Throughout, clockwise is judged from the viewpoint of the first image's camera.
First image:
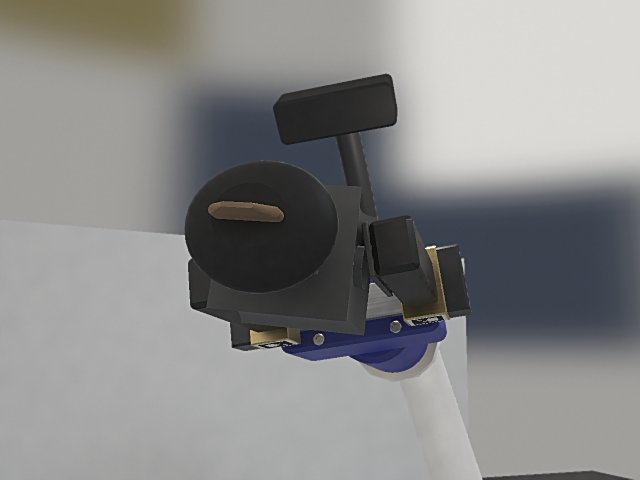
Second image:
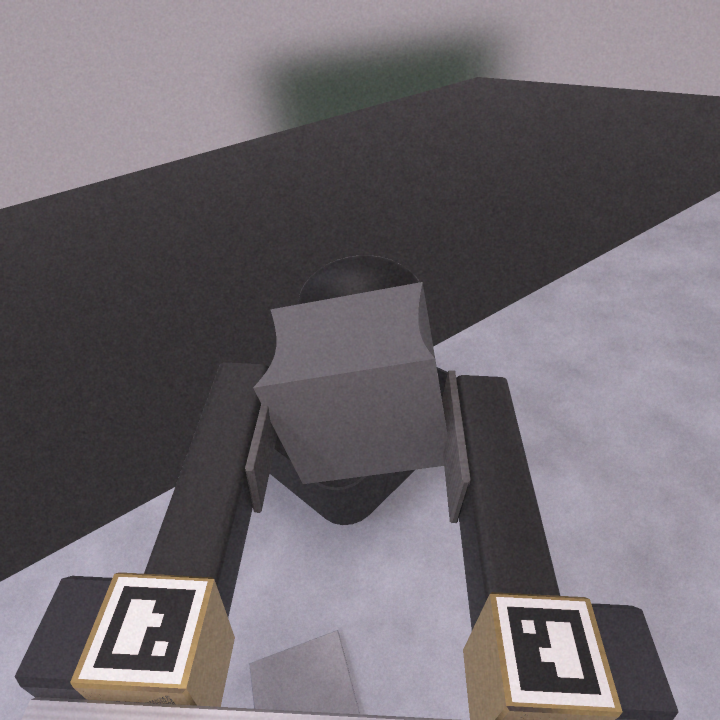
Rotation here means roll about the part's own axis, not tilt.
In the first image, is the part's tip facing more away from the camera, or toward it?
toward

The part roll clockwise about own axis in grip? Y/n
yes
